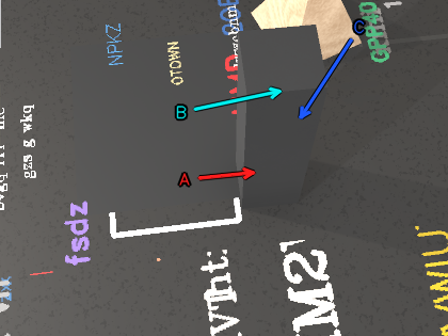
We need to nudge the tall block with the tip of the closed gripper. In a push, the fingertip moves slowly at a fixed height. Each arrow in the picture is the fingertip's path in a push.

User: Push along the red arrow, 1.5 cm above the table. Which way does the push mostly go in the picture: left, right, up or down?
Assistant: right

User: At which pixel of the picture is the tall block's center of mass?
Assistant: (273, 131)

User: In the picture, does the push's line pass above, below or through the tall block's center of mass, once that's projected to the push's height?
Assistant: Through it

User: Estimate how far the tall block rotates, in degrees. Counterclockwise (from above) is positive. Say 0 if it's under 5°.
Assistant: 0
